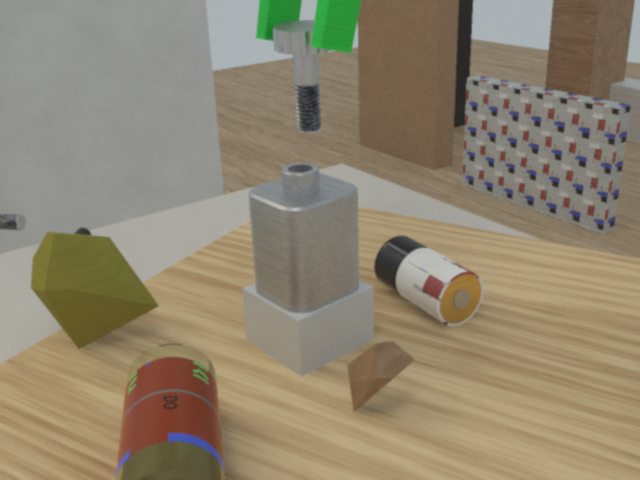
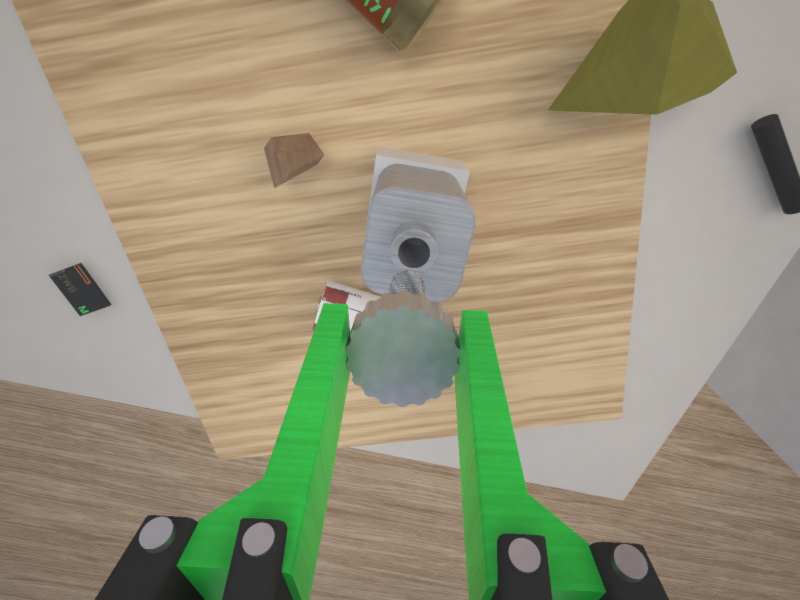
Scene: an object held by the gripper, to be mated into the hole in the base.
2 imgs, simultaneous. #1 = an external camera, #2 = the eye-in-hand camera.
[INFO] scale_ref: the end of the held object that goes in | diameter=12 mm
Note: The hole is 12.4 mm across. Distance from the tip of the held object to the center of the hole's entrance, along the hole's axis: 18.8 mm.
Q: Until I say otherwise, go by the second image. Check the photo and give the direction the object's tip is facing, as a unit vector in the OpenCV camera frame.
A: [0.04, -0.40, 0.91]
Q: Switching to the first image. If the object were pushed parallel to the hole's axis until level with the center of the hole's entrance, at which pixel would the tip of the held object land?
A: x=310, y=166
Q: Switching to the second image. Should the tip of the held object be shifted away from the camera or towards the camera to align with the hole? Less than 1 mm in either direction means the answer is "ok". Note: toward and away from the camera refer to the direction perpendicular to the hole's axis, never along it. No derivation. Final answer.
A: towards
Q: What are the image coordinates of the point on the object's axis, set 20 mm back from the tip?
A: x=405, y=309
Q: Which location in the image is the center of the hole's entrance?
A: x=414, y=253
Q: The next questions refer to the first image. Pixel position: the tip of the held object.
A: x=309, y=129
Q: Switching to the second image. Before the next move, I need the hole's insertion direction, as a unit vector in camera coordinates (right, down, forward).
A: [0.01, -0.44, 0.90]
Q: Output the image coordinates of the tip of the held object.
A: x=407, y=285
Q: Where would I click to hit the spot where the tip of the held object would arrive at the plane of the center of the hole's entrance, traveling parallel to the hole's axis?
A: x=407, y=265
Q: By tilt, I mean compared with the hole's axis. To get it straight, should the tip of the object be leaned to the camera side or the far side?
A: Lean it 3° to the camera side.
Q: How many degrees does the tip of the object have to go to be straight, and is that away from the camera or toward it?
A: 3°, toward the camera
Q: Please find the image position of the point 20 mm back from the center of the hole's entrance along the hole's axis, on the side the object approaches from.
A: x=415, y=273
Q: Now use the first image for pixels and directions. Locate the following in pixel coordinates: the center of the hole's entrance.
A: x=300, y=168
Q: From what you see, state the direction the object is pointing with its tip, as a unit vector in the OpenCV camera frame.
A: [0.04, 0.89, 0.45]
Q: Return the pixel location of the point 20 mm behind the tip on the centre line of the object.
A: x=307, y=89
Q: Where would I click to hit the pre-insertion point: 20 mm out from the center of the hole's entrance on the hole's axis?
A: x=298, y=128
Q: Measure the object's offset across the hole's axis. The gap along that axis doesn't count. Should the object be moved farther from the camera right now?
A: No
